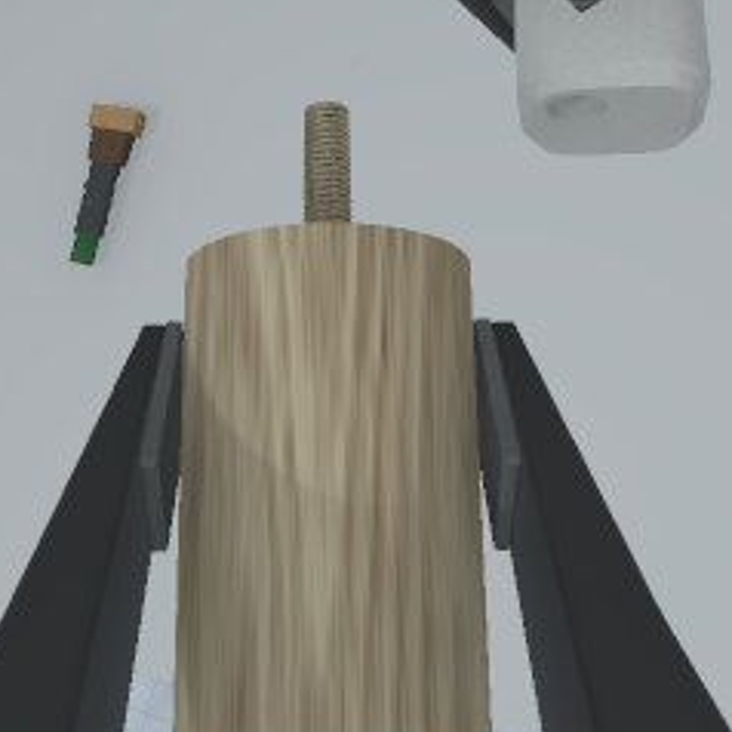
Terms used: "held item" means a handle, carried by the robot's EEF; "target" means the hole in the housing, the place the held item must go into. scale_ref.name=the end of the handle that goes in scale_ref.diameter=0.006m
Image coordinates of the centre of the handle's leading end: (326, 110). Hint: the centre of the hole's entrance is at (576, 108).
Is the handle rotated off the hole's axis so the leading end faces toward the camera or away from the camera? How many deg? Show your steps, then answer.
If it were straight, the handle would be seen about 65° from end-on
It's seen about 64° from end-on
Its back end leans 65 - 64 = 1° toward the camera, so its leading end points away from the camera
=> Away, 1 deg

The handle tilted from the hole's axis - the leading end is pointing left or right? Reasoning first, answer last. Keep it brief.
Leading end at (326, 110)
50 mm back along its center line: (330, 523)
If it were straight, that would be at (303, 523)
The difference has a component of 27.1 px right
At about 9.11 px/mm, that's 27.1 / 9.11 = 3.0 mm
Its back end leans asin(3.0 / 50) = 3° that way, so its leading end points left
=> Left
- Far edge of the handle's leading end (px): (328, 120)
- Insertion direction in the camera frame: [0.05, -0.92, 0.38]
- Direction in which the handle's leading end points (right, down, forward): [0.00, -0.92, 0.40]

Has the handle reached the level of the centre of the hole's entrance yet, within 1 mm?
Yes
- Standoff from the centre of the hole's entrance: 0.3 mm
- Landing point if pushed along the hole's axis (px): (326, 108)
